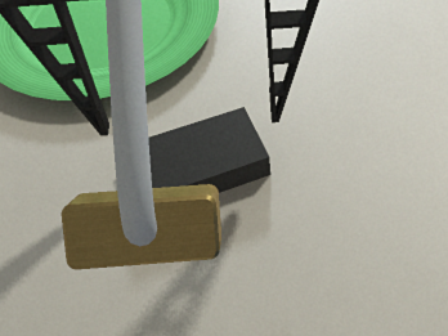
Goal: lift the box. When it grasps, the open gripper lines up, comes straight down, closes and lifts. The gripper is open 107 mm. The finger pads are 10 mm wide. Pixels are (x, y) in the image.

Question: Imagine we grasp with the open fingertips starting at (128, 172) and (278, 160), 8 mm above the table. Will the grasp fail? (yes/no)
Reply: no
